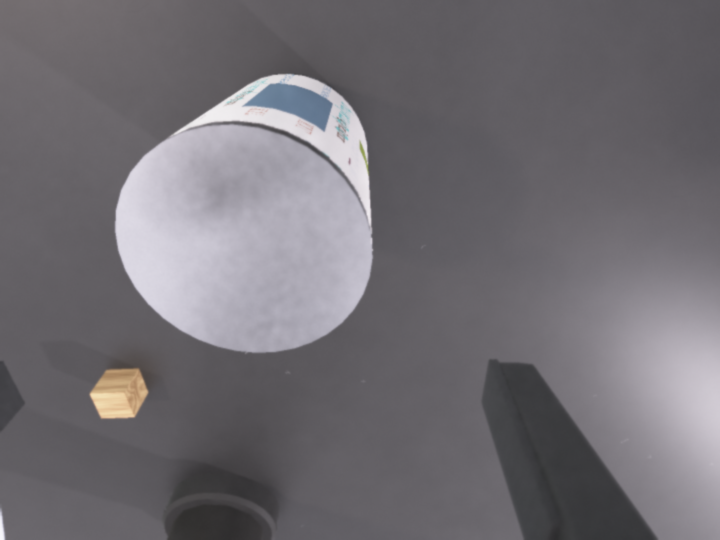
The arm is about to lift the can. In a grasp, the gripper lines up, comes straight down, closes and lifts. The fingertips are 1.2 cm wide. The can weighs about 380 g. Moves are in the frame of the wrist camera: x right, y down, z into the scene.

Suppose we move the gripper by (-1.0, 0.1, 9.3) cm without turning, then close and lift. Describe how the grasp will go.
The fingers miss it, and close on air.

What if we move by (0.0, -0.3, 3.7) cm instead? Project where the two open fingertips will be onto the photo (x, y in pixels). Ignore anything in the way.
(116, 339) and (447, 338)

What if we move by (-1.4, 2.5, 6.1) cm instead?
(113, 411) and (392, 410)

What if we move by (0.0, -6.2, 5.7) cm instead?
(149, 147) and (436, 146)

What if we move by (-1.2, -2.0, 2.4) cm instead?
(40, 278) and (410, 276)
